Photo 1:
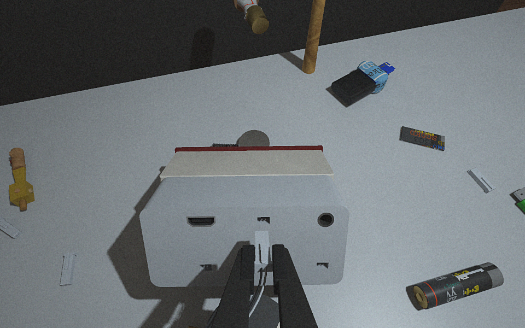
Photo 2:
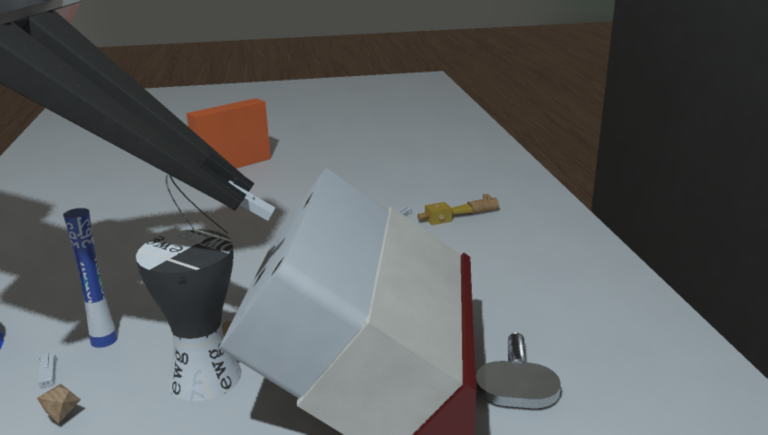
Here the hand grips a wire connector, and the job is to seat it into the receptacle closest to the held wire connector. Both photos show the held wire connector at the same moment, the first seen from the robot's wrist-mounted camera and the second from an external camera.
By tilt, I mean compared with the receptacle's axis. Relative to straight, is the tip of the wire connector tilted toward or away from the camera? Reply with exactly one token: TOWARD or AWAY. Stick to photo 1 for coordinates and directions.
TOWARD
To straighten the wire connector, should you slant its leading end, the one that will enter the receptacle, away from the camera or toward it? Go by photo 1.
away
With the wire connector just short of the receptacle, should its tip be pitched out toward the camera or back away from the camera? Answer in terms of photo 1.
Back away from the camera
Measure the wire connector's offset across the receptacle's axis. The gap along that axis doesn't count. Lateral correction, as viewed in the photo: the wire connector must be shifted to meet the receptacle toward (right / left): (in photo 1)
Right
